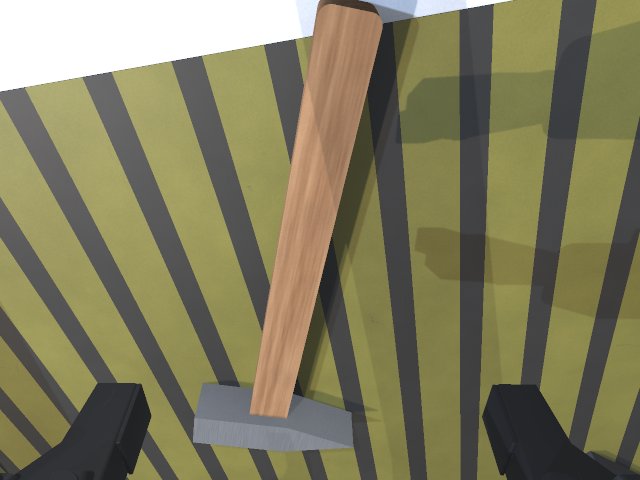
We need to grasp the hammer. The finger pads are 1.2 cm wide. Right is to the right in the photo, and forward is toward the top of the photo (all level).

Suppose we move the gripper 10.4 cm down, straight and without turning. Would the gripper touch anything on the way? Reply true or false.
false
